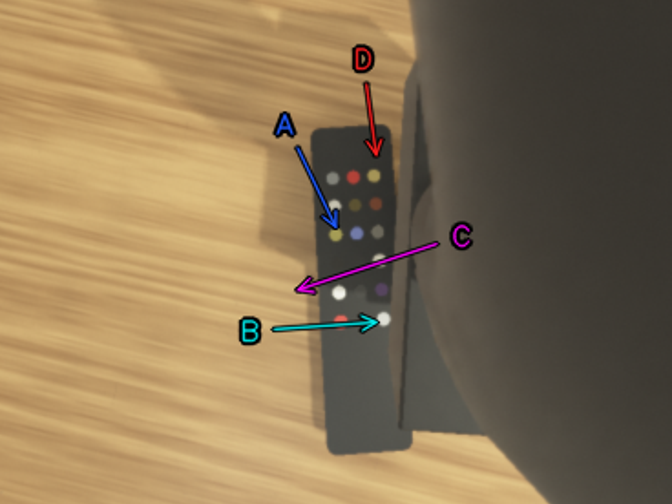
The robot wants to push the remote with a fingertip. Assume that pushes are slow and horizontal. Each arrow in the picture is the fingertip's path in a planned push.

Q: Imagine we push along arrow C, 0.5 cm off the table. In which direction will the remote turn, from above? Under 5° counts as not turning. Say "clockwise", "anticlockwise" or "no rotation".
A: anticlockwise
